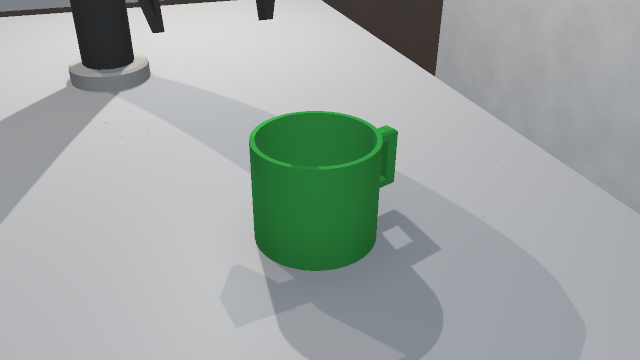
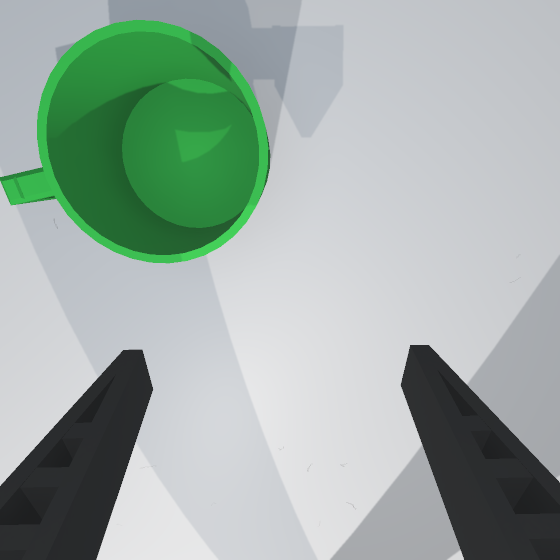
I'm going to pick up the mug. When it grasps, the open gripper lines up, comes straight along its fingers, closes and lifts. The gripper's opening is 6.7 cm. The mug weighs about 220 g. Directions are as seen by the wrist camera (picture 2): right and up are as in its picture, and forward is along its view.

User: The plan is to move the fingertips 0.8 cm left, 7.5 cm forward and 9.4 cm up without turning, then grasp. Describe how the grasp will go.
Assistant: It's held firmly, and lifts cleanly.

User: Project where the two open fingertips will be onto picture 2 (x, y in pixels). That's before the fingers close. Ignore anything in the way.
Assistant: [187, 127] and [332, 125]

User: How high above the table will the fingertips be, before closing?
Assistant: 4.3 cm

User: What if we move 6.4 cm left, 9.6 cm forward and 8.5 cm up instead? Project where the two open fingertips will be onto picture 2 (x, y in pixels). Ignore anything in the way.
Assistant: [92, 161] and [221, 159]

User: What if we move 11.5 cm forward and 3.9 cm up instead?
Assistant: [220, 252] and [336, 251]

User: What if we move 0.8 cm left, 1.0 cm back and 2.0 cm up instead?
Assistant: [97, 295] and [384, 291]

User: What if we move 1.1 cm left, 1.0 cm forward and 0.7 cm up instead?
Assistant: [123, 337] and [356, 333]
